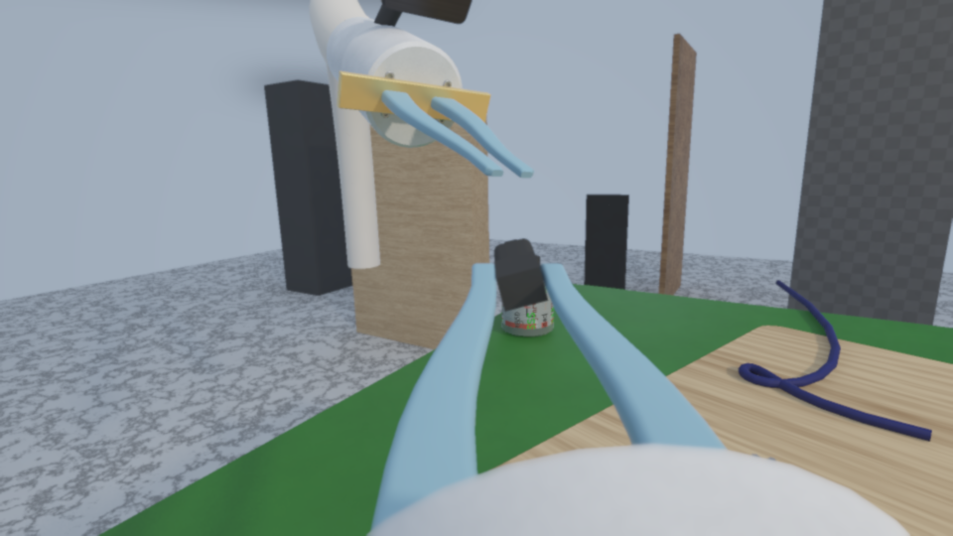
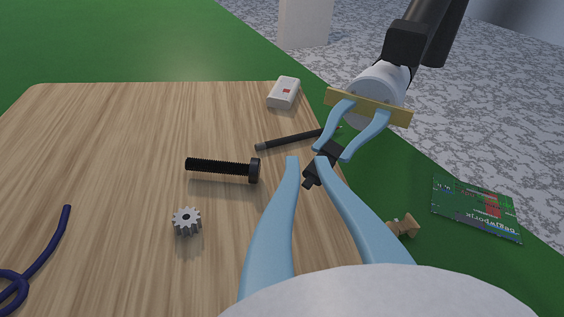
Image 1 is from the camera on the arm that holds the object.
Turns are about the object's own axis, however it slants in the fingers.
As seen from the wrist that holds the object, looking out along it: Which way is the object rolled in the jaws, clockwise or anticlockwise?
Anticlockwise

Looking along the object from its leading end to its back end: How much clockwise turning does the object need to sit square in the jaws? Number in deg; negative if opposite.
-16
